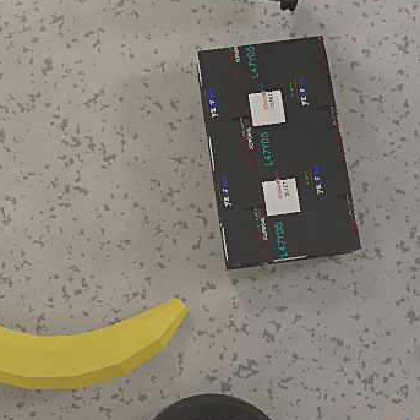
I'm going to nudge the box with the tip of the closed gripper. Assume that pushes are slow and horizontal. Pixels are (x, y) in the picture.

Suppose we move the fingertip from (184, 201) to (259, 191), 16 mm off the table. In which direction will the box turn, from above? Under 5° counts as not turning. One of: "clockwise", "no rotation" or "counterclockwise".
counterclockwise
